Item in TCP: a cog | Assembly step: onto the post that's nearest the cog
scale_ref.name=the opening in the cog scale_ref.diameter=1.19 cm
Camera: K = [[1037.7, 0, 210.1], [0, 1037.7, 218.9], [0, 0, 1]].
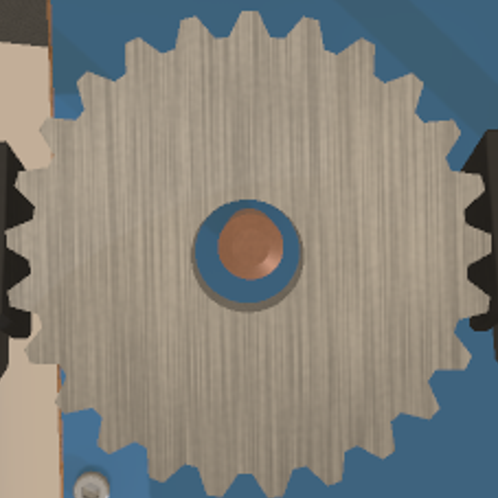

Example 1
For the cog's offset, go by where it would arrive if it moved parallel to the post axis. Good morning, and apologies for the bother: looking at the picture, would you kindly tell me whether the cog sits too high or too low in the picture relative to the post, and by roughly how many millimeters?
Too high, by 0.9 mm
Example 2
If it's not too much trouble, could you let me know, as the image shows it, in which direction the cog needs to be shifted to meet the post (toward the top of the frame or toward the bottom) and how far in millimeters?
Toward the bottom of the frame, 0.9 mm
